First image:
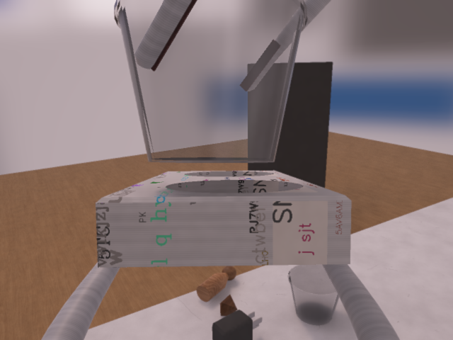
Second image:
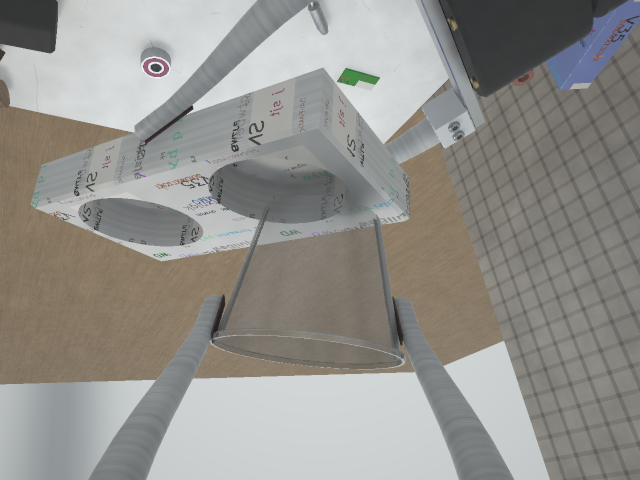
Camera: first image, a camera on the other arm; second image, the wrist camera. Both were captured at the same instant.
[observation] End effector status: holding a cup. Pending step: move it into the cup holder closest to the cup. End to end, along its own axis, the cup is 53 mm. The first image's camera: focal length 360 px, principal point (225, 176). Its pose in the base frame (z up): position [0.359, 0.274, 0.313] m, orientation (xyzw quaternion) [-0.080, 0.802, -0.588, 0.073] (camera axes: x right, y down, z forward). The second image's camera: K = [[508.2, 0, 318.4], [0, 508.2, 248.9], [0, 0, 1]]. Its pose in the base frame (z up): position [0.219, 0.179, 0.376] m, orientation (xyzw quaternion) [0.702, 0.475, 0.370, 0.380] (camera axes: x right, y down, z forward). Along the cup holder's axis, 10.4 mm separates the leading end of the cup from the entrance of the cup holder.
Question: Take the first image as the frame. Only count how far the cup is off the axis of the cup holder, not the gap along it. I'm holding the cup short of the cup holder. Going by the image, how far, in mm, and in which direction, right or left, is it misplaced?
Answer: 8.9 mm, left
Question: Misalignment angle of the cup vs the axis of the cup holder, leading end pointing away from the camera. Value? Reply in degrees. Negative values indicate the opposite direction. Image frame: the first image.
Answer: -3
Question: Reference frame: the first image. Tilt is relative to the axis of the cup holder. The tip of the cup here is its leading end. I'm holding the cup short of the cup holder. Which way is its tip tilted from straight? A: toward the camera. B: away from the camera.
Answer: A
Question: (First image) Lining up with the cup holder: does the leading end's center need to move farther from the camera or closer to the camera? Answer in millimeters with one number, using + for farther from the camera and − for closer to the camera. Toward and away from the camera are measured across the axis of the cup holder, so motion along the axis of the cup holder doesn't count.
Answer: +15.1
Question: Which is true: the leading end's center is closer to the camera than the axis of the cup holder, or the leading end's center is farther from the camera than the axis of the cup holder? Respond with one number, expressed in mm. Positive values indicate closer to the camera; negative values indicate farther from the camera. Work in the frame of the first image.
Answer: +15.1
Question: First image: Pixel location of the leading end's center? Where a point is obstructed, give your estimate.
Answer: (211, 161)
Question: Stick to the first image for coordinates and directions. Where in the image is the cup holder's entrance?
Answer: (234, 185)
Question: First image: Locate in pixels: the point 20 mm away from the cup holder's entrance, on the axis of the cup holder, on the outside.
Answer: (233, 137)
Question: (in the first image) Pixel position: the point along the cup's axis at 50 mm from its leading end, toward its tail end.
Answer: (211, 28)
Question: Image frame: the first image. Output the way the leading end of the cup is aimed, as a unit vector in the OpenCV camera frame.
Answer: [0.00, 1.00, 0.02]
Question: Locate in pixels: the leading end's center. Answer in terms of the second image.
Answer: (321, 221)
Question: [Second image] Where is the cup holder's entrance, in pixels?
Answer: (279, 195)
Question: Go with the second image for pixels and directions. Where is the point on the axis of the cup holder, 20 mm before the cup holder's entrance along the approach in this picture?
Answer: (275, 240)
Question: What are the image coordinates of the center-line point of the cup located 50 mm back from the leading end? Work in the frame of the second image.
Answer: (308, 346)
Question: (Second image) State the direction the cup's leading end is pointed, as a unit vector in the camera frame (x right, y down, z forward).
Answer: [0.10, -0.94, 0.34]
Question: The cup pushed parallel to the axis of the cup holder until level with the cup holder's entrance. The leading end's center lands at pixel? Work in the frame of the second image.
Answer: (322, 197)
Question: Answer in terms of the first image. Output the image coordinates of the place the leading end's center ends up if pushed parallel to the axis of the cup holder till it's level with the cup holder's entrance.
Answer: (212, 189)
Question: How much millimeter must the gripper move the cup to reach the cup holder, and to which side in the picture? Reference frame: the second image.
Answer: 17.5 mm to the left
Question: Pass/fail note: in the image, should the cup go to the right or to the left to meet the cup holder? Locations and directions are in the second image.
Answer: To the left
